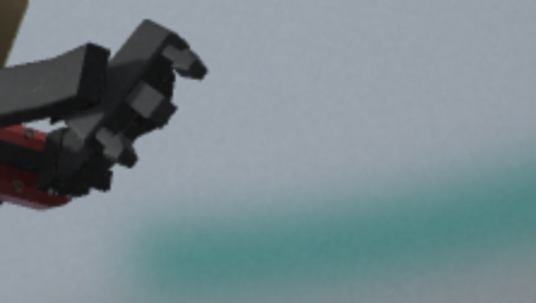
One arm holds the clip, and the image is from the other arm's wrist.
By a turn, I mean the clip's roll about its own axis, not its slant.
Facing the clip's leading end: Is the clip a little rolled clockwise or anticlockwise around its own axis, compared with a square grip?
clockwise
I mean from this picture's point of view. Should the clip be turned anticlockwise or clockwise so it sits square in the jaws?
anticlockwise
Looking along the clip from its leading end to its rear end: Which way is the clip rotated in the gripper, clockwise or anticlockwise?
clockwise
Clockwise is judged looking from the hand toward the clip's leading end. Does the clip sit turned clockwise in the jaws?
no
